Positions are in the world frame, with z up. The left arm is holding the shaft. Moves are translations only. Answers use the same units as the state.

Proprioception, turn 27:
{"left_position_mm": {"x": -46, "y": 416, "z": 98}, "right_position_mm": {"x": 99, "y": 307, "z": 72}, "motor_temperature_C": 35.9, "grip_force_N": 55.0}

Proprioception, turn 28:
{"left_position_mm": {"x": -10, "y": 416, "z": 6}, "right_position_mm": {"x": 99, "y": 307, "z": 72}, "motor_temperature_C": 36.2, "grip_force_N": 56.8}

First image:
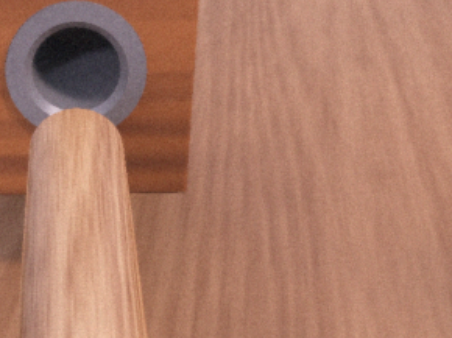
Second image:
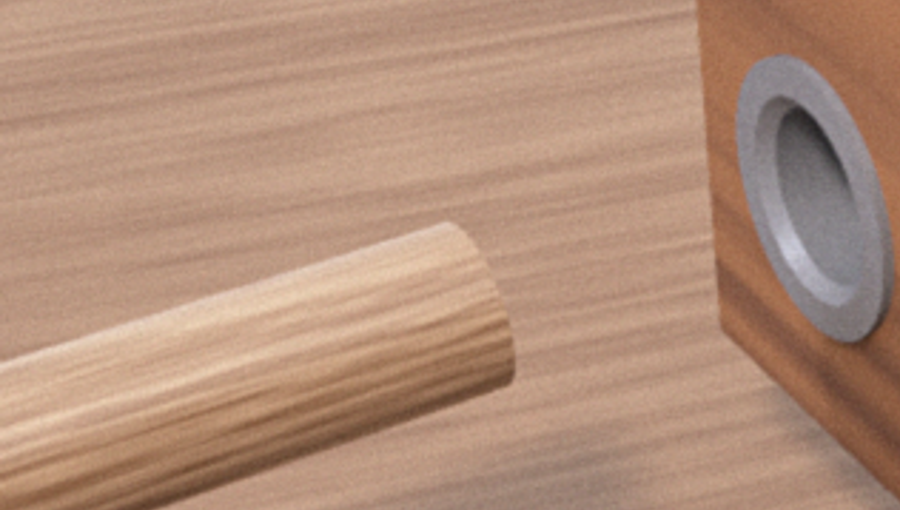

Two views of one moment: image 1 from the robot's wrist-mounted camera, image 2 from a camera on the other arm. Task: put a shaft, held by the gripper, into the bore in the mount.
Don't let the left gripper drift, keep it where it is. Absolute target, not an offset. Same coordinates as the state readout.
{"x": -10, "y": 416, "z": 6}

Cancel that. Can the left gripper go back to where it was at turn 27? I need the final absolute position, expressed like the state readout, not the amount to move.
{"x": -46, "y": 416, "z": 98}
